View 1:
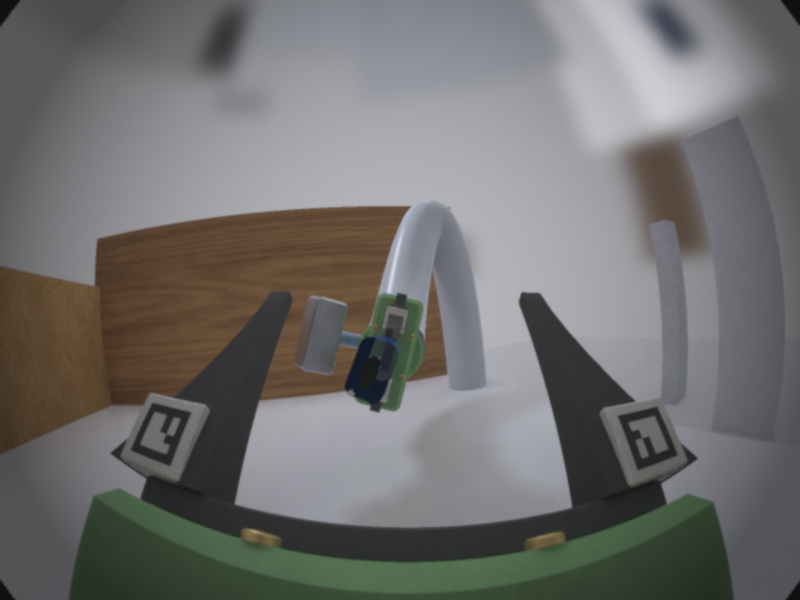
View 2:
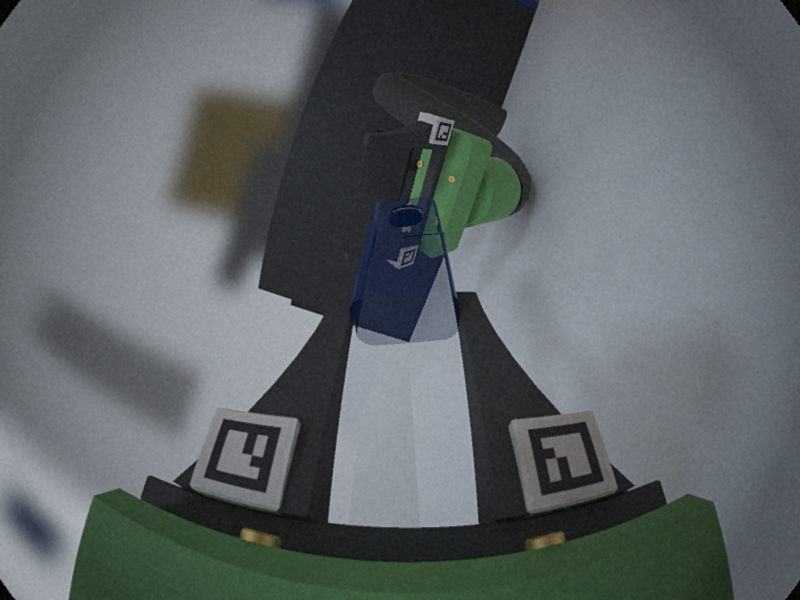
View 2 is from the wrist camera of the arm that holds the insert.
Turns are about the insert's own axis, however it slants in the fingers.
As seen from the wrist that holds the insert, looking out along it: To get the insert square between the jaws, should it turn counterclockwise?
No
